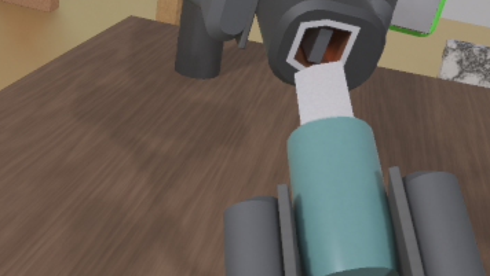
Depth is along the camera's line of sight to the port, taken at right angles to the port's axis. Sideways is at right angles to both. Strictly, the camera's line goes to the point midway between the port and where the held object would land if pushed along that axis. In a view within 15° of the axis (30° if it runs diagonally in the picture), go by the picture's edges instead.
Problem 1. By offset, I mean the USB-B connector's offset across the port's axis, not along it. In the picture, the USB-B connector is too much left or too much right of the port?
Too much left
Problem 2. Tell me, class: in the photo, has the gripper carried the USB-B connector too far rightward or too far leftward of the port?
It has carried it too far leftward.
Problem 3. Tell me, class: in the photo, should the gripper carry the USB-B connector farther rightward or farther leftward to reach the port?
It should carry it farther rightward.
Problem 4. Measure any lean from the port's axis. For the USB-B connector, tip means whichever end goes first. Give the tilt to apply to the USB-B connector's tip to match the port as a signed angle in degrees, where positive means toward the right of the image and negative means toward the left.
-8.5°
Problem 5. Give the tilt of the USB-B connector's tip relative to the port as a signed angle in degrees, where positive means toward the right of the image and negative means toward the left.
+8.5°
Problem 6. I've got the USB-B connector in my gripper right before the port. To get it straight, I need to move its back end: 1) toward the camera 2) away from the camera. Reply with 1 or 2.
1
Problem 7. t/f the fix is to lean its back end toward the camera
true
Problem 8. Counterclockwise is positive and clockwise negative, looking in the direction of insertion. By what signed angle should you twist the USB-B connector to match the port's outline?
-28.3°
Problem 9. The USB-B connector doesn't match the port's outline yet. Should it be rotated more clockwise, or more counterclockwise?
It should be rotated more clockwise.
